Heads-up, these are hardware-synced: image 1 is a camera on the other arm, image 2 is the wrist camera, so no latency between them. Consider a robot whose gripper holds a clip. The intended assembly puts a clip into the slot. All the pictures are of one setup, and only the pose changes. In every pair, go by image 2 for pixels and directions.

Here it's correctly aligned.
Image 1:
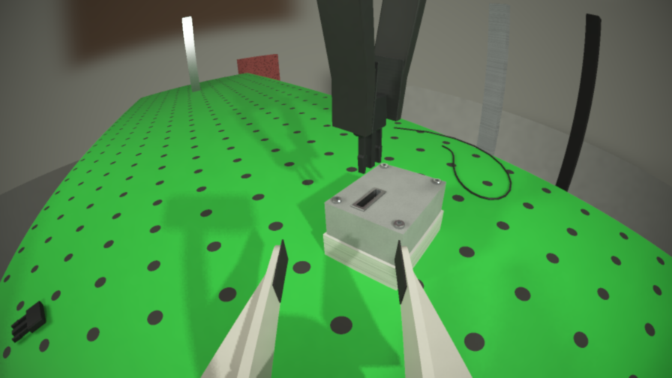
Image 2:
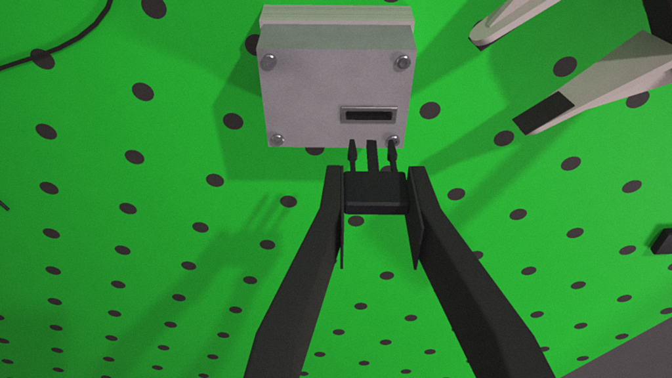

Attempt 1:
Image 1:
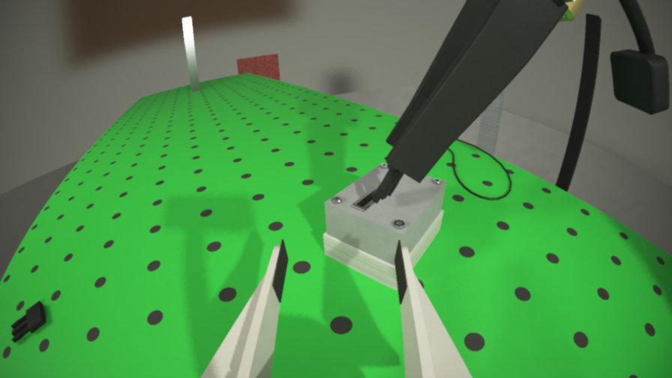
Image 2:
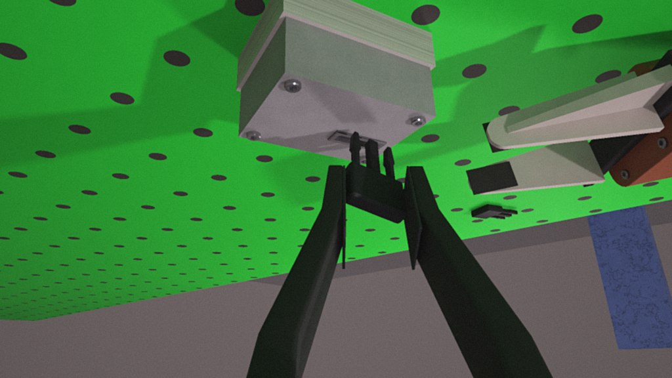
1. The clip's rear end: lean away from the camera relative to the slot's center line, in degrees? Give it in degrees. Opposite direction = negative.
-25

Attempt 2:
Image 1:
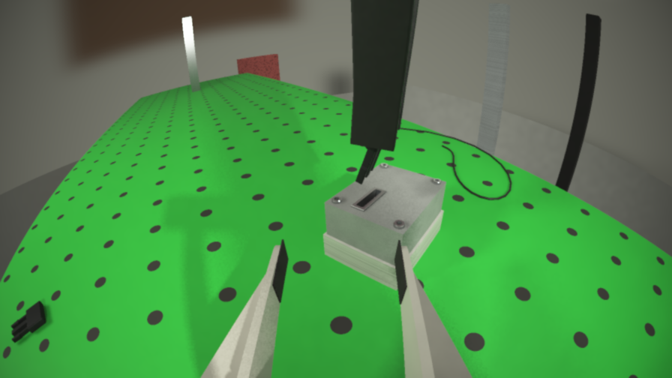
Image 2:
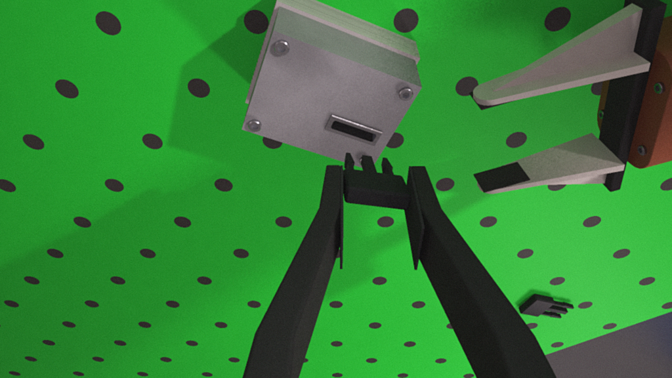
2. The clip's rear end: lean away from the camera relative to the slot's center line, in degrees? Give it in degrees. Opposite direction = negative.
-18

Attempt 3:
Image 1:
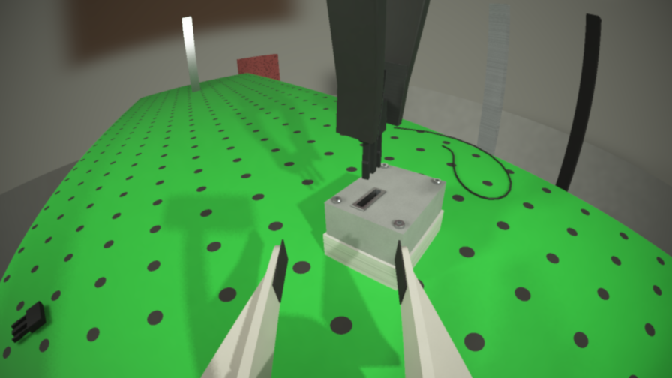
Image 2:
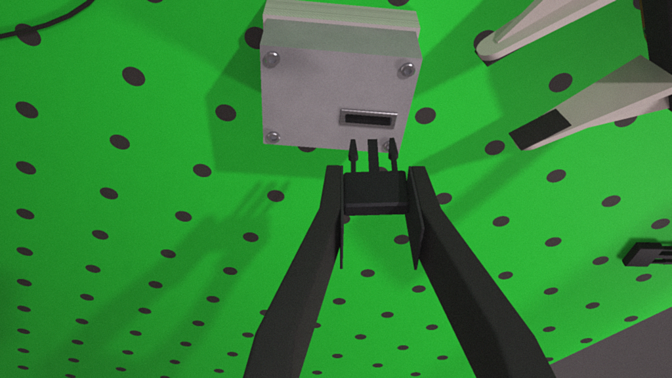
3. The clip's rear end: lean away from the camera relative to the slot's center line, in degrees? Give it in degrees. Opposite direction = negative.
-1

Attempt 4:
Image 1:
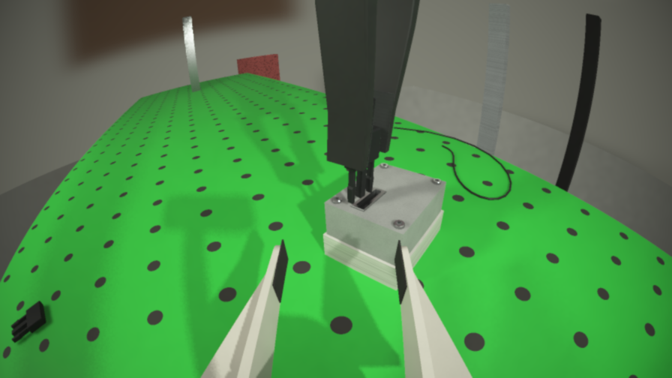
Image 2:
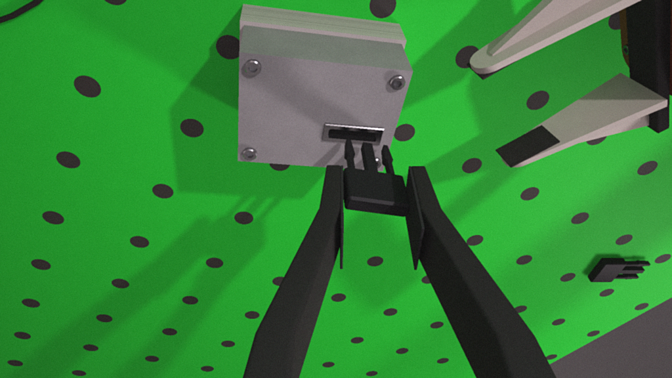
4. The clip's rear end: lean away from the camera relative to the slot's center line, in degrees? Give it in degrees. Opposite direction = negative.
-3
